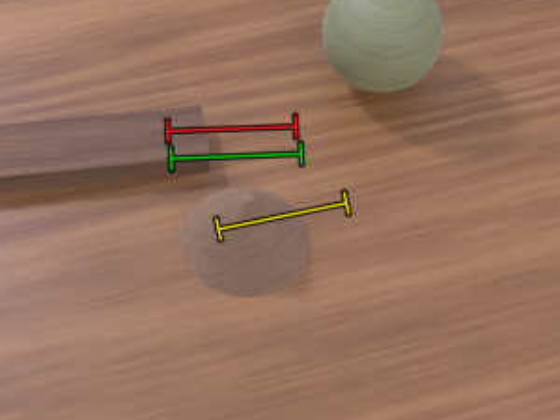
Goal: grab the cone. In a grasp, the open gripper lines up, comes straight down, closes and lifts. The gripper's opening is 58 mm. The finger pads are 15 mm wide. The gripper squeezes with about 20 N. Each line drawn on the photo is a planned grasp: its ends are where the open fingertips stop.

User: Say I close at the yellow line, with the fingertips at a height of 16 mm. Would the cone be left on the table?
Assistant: Yes
